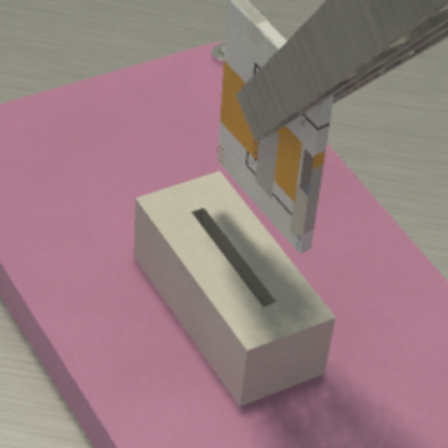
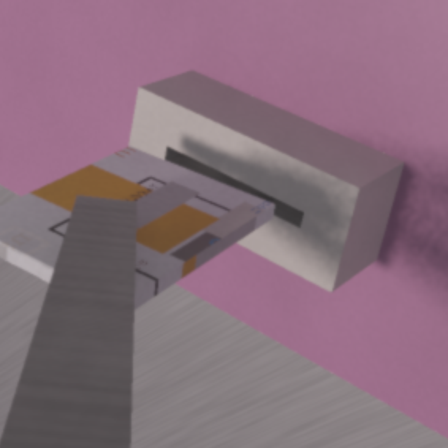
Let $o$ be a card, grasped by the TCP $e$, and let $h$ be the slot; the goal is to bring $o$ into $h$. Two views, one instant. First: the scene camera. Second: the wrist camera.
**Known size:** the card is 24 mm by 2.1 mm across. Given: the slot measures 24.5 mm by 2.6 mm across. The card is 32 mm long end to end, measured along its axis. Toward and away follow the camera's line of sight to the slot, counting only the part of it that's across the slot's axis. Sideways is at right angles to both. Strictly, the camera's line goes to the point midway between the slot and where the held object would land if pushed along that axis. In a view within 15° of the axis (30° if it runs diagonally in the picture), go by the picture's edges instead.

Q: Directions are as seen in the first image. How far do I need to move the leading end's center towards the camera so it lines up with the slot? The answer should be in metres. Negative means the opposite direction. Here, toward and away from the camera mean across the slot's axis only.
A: 0.0018

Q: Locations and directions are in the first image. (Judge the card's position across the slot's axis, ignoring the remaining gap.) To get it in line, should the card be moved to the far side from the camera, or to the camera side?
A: To the camera side, 1.8 mm.

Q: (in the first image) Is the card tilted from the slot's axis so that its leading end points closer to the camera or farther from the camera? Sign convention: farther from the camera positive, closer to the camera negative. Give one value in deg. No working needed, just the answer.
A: 3

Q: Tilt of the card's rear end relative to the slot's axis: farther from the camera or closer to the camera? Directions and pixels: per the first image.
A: closer

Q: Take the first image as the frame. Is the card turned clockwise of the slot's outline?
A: No.

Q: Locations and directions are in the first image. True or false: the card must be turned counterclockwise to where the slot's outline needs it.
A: False
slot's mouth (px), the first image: [232, 255]
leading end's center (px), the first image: [263, 204]
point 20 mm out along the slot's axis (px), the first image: [243, 162]
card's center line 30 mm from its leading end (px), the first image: [278, 52]
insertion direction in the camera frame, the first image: [-0.06, 0.59, 0.80]
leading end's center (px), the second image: [199, 180]
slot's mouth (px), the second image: [231, 185]
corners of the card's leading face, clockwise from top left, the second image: [130, 145], [275, 203], [273, 218], [129, 158]
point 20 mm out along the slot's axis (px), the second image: [145, 227]
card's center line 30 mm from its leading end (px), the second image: [49, 262]
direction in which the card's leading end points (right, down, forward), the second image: [0.58, -0.26, 0.77]
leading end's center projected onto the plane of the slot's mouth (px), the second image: [240, 161]
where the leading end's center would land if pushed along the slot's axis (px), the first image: [257, 251]
